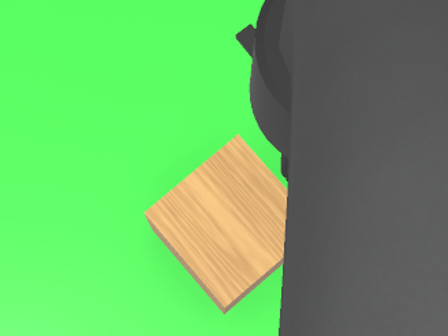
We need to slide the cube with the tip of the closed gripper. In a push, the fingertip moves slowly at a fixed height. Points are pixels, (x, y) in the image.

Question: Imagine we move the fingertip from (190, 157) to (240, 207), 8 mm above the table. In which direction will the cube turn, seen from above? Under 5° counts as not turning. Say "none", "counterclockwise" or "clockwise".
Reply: clockwise
